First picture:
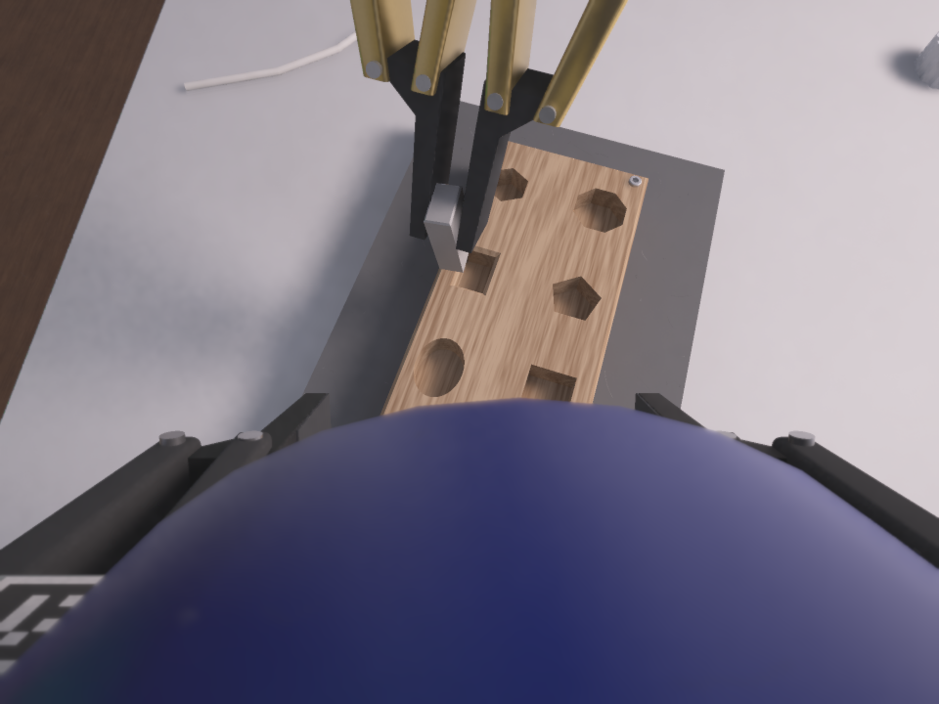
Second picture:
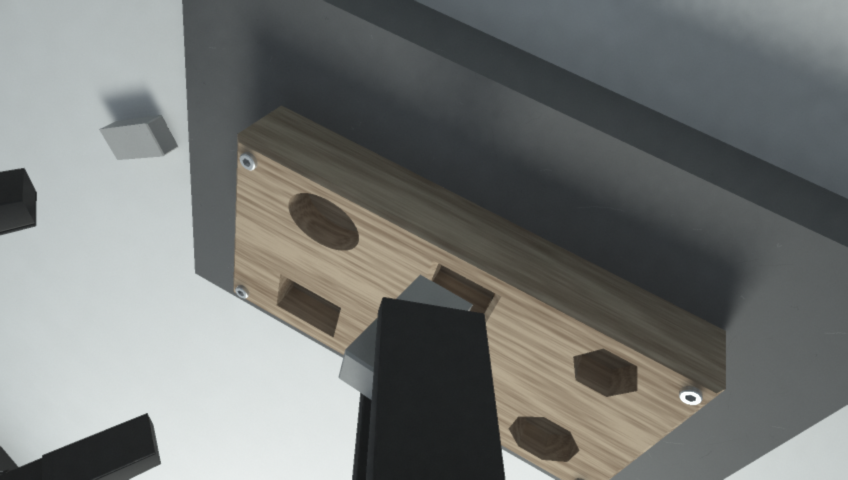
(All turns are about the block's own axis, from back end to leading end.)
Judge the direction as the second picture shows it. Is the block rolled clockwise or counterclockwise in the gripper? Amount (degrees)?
counterclockwise, 4°
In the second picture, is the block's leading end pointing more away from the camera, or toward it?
away
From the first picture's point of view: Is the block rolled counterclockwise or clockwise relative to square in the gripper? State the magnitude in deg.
counterclockwise, 4°
